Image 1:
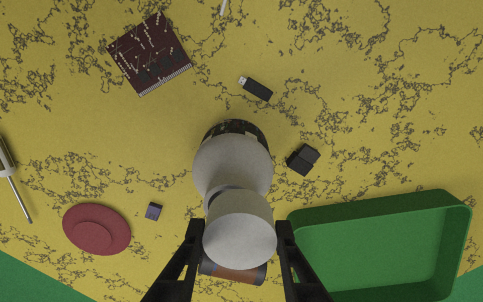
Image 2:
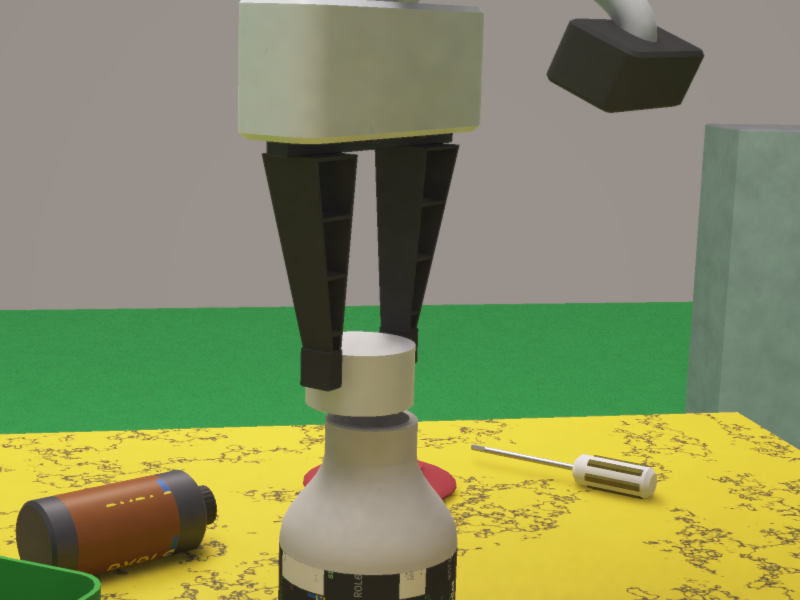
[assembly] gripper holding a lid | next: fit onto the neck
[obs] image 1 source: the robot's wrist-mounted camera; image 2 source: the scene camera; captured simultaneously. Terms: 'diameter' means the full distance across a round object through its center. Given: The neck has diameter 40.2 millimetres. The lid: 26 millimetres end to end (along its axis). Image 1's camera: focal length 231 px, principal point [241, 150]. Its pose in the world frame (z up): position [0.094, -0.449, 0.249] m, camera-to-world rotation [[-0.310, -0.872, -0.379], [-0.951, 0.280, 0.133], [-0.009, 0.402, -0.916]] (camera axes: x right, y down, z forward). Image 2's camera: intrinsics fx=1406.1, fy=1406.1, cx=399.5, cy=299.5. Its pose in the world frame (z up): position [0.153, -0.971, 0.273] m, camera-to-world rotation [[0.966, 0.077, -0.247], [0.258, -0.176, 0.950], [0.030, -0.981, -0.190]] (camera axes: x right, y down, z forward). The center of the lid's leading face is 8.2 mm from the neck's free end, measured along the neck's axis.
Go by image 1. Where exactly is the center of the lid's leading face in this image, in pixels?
[240, 215]
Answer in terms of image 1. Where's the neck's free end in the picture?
[229, 207]
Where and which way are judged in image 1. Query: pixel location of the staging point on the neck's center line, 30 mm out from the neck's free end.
[226, 237]
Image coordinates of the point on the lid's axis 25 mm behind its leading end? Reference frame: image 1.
[239, 242]
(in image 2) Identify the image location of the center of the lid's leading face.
[359, 401]
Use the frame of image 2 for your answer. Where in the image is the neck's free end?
[371, 416]
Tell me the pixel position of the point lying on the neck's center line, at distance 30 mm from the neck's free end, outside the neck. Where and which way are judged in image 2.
[373, 349]
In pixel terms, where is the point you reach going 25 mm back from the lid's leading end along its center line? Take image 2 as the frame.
[360, 344]
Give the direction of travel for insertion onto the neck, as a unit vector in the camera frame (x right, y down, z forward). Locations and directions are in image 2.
[-0.03, 0.98, 0.19]
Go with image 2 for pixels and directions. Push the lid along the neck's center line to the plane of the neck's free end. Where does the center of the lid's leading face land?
[359, 420]
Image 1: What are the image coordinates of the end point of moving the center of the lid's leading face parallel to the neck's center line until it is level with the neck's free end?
[240, 208]
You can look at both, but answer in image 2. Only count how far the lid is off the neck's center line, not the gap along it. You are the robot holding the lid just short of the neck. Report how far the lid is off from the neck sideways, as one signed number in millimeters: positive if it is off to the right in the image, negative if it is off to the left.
-5.4 mm
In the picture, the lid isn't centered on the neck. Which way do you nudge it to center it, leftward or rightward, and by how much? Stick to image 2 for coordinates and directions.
Rightward, 5.4 mm
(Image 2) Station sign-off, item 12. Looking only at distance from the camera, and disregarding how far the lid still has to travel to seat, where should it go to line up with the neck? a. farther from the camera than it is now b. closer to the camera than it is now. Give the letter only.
a
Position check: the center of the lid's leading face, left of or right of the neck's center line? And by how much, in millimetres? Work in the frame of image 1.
Right, 8.2 mm
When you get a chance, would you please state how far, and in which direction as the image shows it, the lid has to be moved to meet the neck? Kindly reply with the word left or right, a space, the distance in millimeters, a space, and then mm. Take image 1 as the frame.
left 8.2 mm
